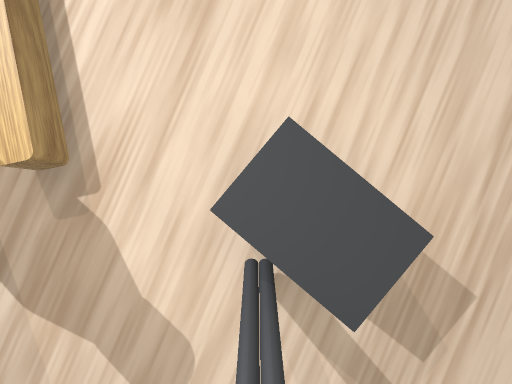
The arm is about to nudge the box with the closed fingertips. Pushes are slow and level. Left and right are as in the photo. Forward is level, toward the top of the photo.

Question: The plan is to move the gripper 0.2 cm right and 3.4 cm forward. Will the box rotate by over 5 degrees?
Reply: Yes.
